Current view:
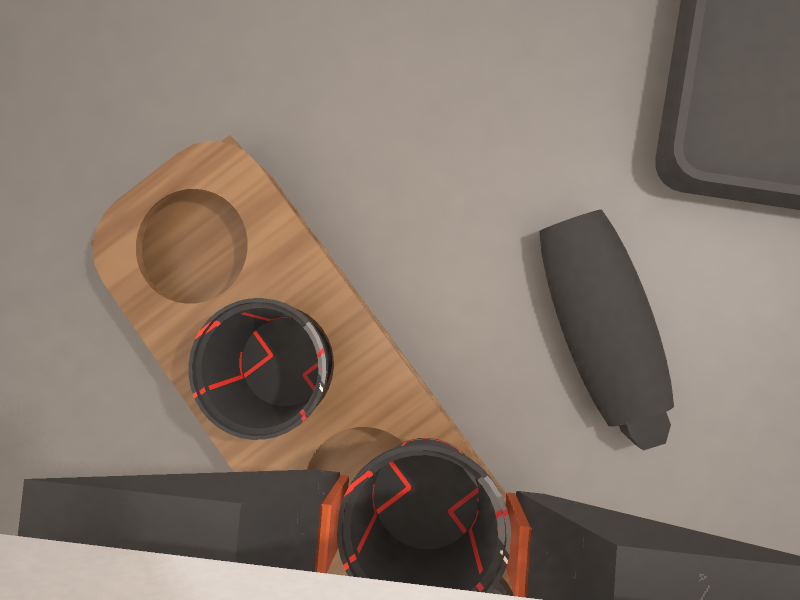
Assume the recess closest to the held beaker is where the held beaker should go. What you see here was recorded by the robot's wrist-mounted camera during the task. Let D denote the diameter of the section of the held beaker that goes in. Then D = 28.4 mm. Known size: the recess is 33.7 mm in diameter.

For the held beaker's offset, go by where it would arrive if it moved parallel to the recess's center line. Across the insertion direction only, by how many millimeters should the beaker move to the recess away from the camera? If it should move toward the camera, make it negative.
+6.8 mm
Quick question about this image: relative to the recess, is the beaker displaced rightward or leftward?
It's displaced rightward.
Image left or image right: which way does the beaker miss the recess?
Image right
